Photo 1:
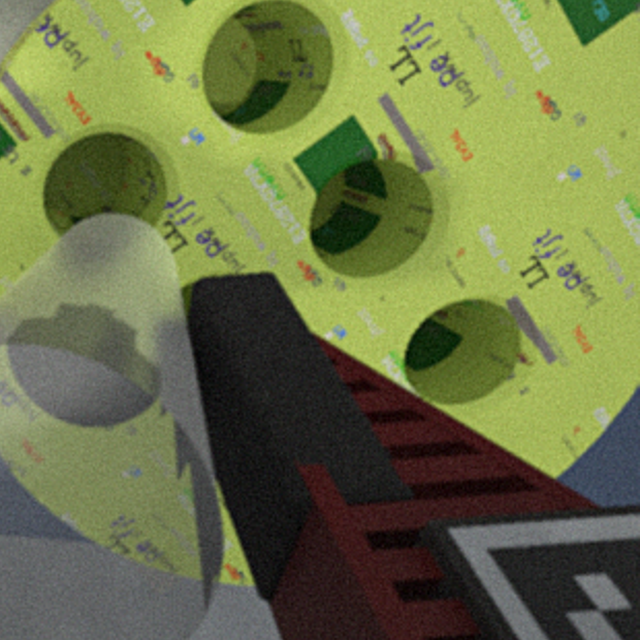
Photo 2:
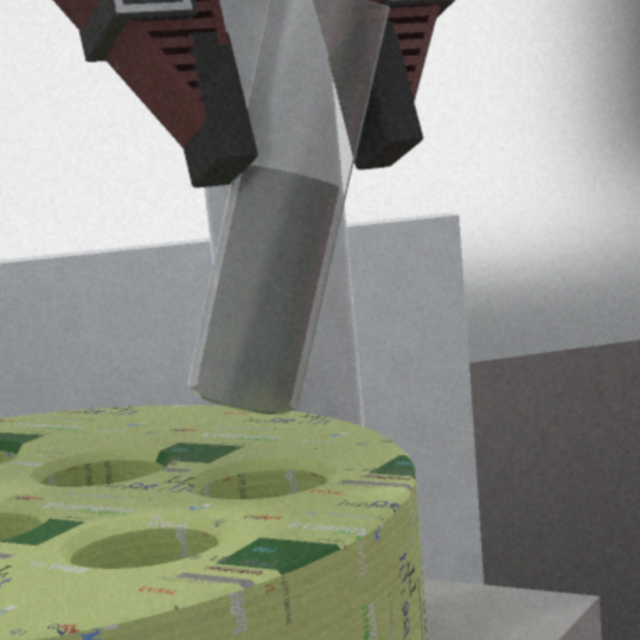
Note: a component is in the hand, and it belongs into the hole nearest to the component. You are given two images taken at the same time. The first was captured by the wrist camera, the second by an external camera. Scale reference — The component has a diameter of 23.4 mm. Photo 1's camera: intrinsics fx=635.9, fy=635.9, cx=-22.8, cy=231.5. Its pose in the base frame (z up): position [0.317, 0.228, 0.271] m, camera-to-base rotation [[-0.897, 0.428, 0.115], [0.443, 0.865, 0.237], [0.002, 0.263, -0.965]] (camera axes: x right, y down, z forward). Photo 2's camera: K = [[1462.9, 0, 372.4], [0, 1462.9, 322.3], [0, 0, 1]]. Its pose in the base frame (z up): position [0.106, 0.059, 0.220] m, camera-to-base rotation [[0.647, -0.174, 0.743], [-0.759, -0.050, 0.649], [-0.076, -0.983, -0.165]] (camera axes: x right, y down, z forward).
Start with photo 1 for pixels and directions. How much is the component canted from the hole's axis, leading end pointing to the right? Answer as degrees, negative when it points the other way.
+16

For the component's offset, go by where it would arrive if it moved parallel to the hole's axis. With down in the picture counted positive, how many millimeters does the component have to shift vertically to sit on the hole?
-12.0 mm

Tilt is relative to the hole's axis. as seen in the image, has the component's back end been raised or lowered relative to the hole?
it's been raised.

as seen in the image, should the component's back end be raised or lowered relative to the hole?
it should be lowered.

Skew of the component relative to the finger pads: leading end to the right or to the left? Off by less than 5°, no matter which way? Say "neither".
right
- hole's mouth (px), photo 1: [106, 196]
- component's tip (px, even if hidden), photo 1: [112, 274]
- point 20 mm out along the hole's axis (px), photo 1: [129, 220]
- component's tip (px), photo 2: [242, 398]
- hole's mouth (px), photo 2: [262, 477]
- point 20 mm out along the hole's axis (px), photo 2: [253, 380]
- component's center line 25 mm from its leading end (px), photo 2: [268, 282]
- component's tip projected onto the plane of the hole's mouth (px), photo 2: [248, 464]
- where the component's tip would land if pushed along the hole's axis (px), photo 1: [98, 252]

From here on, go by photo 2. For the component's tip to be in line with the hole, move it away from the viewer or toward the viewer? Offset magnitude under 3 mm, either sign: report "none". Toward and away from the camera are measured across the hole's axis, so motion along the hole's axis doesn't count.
toward

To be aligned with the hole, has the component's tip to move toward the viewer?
yes
